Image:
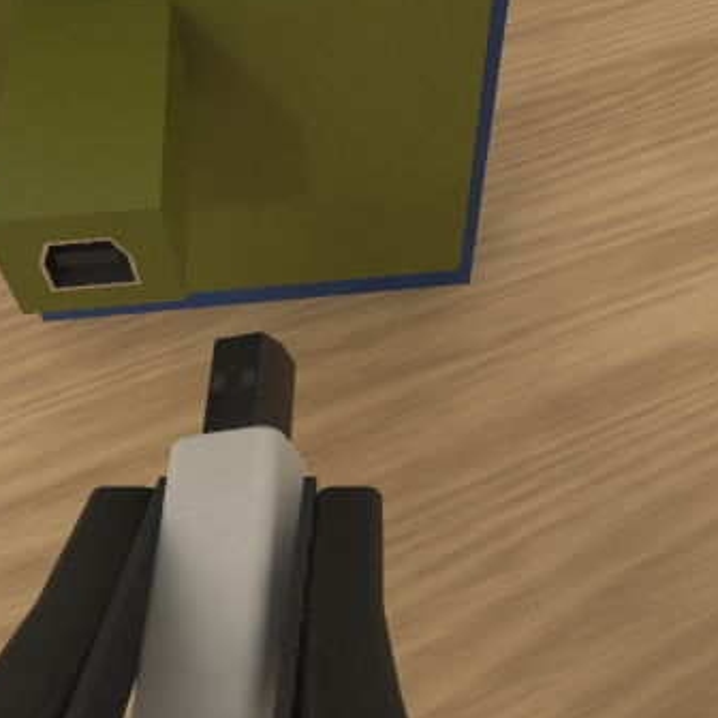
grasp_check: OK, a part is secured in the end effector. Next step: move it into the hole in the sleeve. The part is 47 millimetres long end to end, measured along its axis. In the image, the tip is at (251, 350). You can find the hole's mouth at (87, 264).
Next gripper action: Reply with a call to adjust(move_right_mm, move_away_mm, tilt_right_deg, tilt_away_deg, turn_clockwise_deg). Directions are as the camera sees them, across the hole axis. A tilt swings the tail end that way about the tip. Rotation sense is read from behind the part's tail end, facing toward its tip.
adjust(-17.4, -12.4, 6, 1, 17)
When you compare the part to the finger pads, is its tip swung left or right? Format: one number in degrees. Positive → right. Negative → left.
0
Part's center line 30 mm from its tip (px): (221, 639)
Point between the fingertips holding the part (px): (239, 514)
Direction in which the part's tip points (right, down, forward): [0.01, -0.73, 0.69]
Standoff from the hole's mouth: 3.0 mm
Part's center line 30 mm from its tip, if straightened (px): (258, 641)
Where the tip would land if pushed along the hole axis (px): (250, 327)
